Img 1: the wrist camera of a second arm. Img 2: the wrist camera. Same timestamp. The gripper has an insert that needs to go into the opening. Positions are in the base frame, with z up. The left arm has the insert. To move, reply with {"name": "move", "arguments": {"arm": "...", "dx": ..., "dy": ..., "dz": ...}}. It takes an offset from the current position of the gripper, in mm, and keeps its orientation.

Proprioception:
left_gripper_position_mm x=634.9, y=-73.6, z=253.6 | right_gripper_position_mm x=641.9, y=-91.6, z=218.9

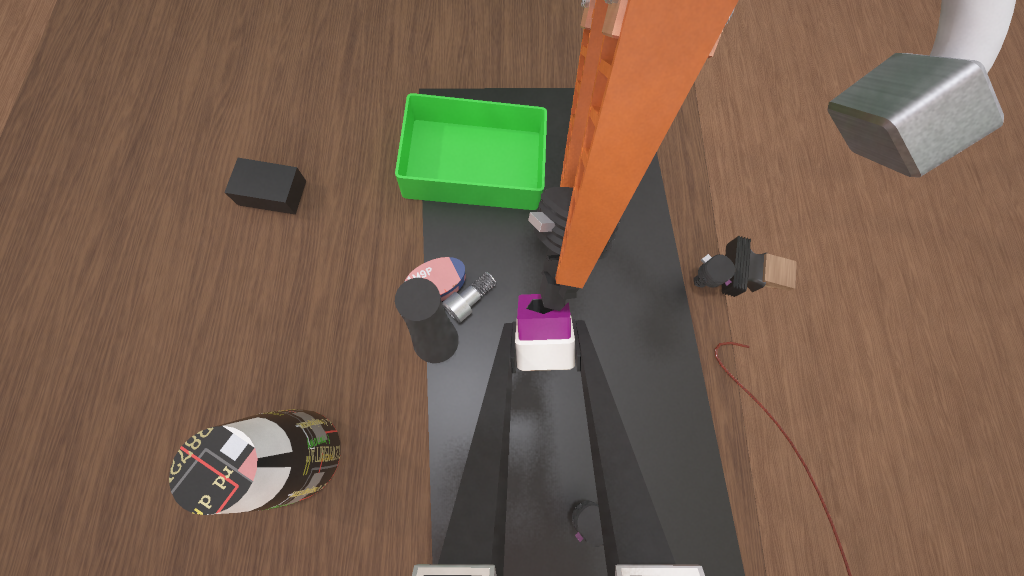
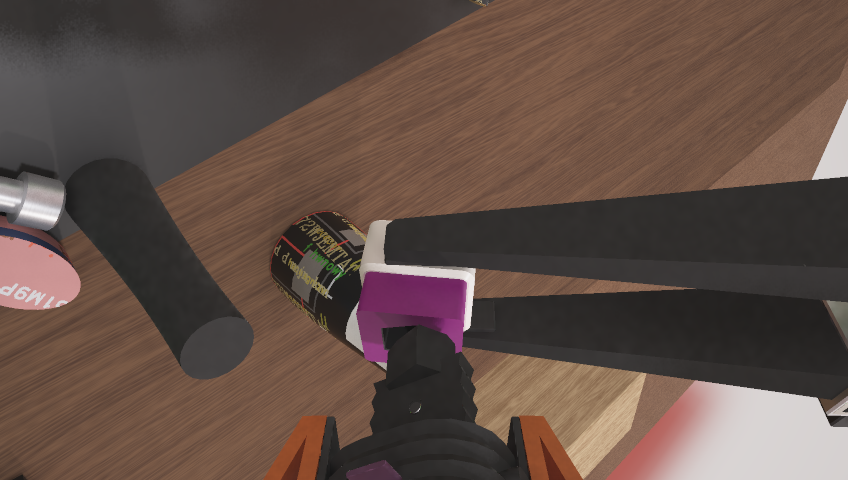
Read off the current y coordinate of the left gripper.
-73.6 mm
